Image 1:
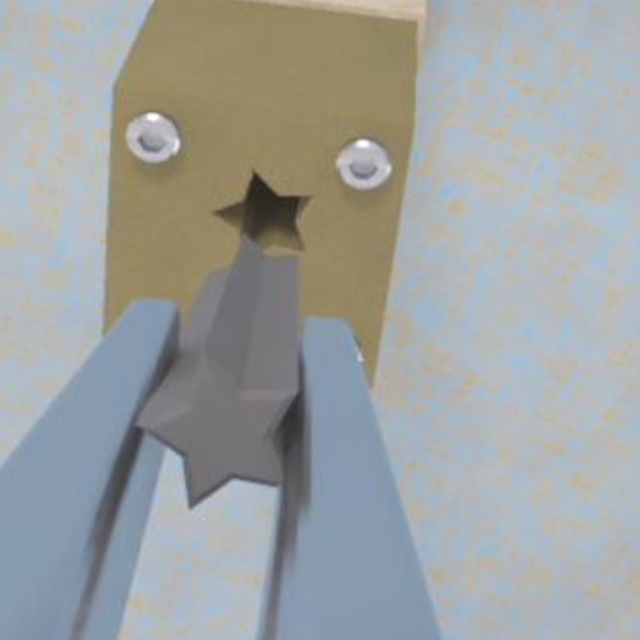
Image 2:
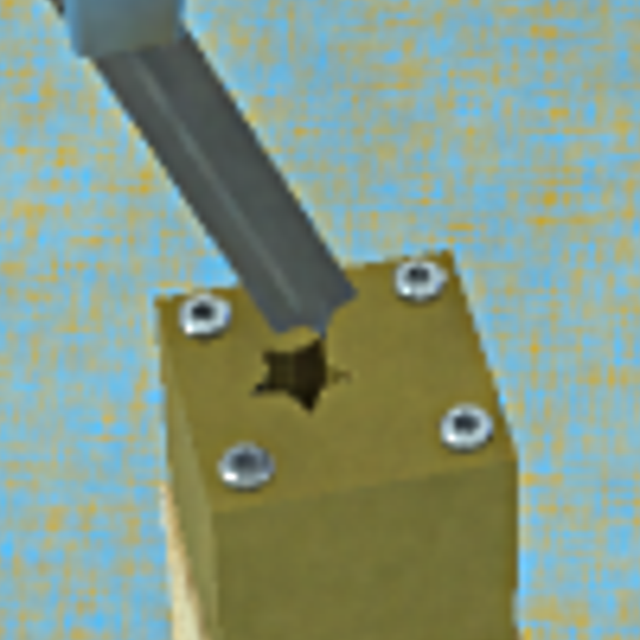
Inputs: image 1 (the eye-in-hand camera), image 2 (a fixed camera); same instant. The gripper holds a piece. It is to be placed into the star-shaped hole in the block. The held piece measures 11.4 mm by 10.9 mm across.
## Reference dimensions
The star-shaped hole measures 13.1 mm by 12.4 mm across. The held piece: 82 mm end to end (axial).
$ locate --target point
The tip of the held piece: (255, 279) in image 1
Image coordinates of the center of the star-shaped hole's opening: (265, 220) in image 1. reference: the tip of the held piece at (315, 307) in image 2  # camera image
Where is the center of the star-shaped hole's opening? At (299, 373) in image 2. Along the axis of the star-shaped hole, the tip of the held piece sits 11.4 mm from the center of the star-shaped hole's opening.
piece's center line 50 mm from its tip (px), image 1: (240, 352)
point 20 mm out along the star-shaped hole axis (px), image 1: (249, 298)
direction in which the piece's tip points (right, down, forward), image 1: [0.02, -0.19, 0.98]
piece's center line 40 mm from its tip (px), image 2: (179, 100)
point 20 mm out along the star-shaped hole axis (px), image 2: (295, 261)
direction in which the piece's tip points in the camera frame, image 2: [0.35, 0.54, 0.77]
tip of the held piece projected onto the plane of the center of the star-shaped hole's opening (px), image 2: (317, 369)
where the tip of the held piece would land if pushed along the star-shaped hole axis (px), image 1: (264, 236)

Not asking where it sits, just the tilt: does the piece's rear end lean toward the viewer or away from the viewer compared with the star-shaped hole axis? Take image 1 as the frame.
toward

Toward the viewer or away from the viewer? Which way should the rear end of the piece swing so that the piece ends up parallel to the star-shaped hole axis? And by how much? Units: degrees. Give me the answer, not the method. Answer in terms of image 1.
away, 22°

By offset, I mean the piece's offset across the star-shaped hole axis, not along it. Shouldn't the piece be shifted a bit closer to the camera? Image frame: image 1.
Yes

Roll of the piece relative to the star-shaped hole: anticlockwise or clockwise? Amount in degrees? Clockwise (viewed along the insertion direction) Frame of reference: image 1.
anticlockwise, 1°
